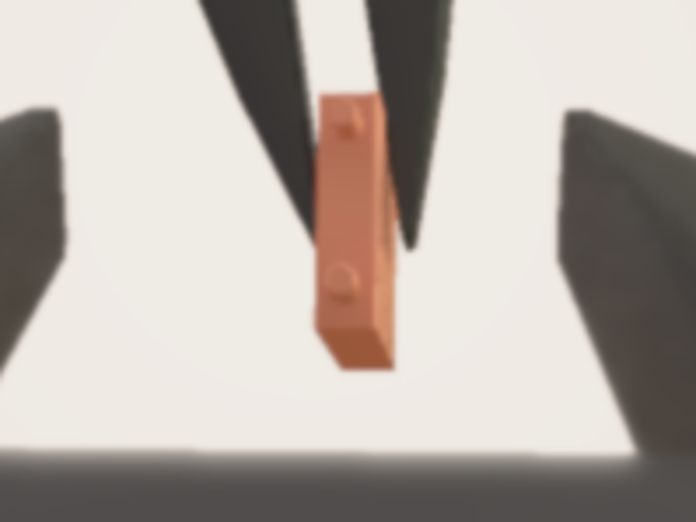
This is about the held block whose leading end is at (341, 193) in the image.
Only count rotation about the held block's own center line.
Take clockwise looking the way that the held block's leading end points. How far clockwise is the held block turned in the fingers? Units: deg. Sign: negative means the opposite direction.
-9
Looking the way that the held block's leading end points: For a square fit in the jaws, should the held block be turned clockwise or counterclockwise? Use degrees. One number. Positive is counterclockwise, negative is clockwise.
-9
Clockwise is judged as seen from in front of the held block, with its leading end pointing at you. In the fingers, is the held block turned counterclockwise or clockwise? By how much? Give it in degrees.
Clockwise, 9 degrees
